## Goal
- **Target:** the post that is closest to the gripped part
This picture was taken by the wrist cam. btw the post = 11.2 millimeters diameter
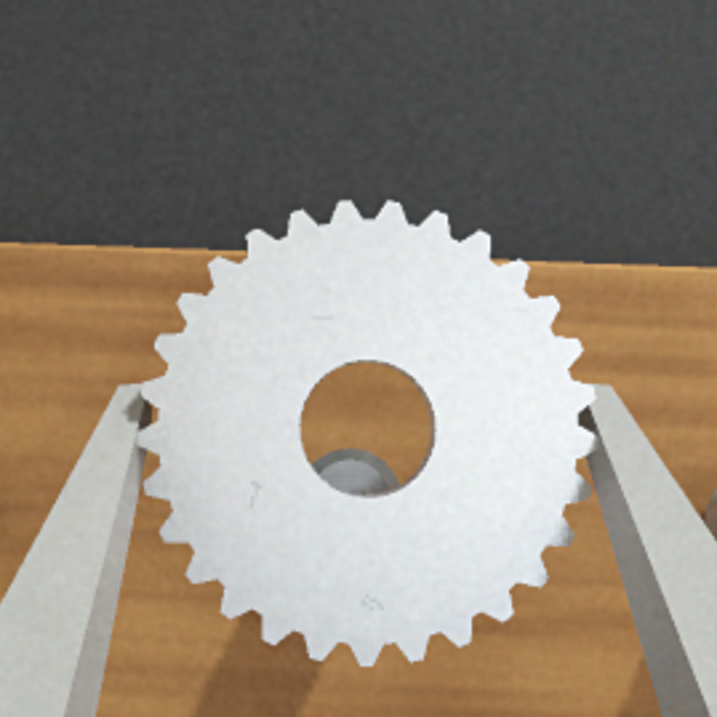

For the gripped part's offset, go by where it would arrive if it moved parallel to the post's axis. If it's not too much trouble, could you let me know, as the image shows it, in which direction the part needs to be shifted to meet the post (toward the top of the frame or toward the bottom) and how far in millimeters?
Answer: Toward the bottom of the frame, 7.1 mm
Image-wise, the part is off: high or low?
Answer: High
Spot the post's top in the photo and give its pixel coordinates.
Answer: (349, 501)
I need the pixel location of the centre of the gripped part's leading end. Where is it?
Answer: (365, 428)
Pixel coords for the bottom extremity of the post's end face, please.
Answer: (350, 542)
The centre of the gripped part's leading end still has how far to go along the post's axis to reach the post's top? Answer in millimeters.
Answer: Unclear from nearly end-on: roughly 4 to 23 mm. A side view would help.
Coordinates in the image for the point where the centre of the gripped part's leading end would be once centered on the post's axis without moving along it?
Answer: (350, 498)
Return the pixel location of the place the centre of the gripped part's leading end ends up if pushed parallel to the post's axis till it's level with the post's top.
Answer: (363, 433)
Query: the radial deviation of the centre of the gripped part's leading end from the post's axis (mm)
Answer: 7.2
